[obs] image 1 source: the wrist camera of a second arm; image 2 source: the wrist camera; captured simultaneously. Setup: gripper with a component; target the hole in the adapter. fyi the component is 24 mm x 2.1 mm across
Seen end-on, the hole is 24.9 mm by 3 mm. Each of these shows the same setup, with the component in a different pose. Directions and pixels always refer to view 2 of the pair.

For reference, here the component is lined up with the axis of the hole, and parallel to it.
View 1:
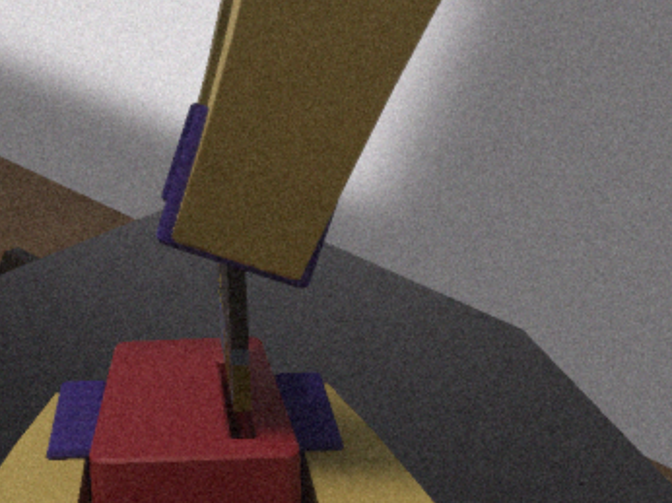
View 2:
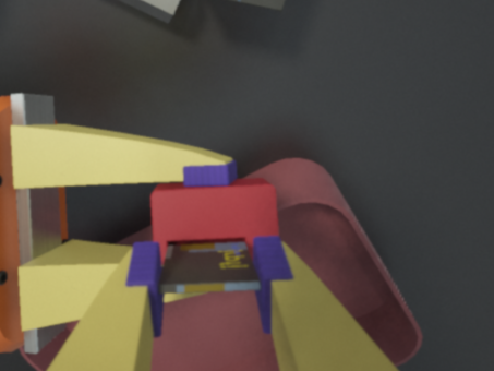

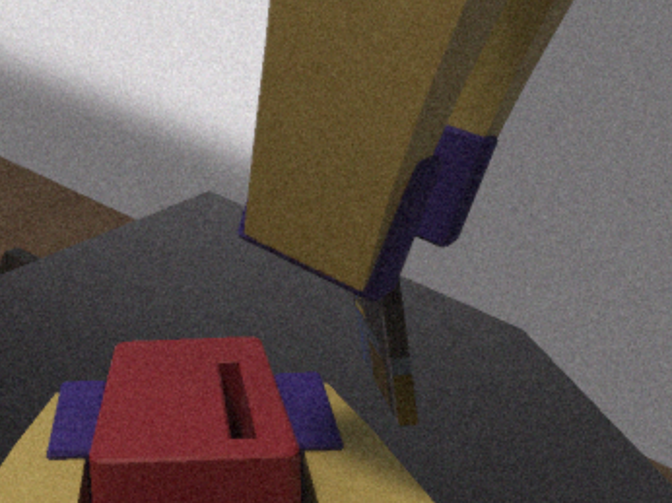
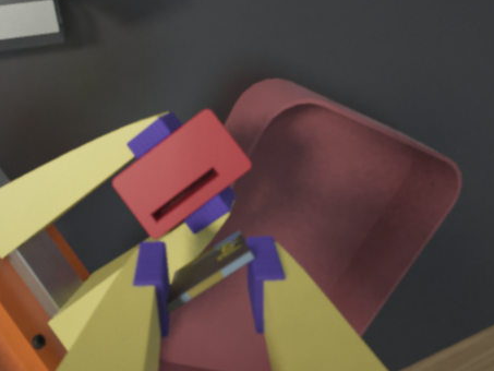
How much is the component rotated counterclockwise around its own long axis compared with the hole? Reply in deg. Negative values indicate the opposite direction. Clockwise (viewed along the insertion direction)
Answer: -4
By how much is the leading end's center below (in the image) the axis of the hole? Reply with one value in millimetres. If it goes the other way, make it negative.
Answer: 17.6
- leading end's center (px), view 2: (208, 253)
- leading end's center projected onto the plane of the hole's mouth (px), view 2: (208, 251)
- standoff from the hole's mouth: 2.2 mm

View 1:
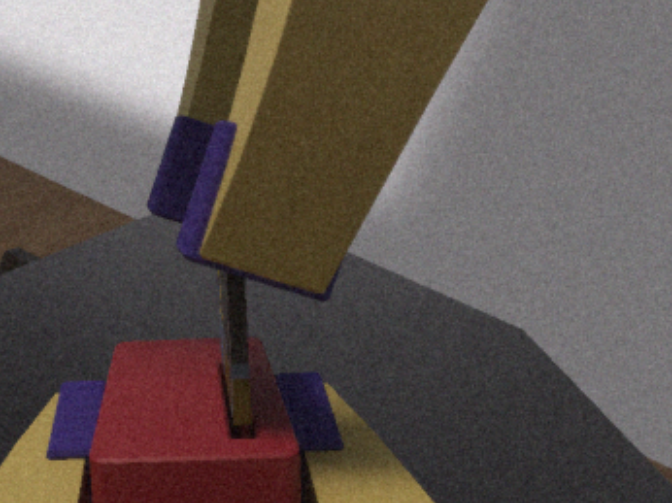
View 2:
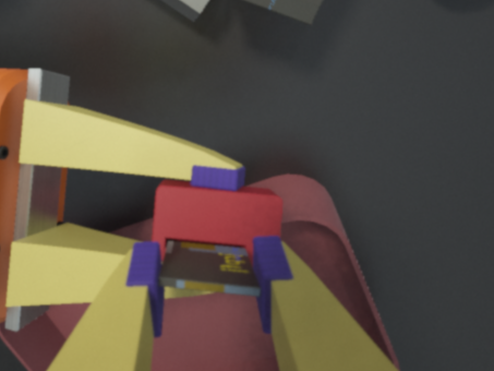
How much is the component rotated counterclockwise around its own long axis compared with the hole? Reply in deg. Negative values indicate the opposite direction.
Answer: 0
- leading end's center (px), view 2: (206, 247)
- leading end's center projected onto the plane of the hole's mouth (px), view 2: (206, 247)
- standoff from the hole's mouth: 0.9 mm

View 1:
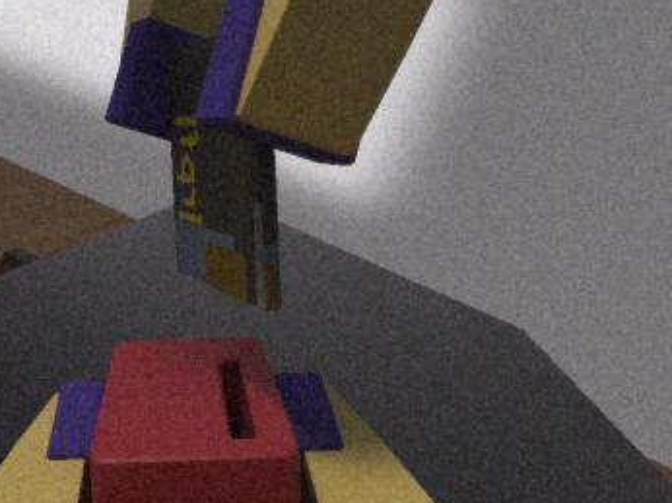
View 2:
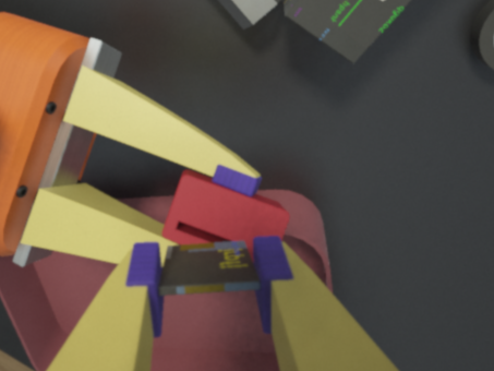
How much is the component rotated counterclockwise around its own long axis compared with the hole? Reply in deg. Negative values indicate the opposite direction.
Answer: 24
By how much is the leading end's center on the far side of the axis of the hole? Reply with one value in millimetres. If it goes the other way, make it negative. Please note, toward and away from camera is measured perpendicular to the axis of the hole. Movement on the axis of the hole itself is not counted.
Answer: -1.9
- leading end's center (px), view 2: (205, 246)
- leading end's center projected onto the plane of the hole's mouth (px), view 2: (205, 232)
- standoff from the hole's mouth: 15.1 mm
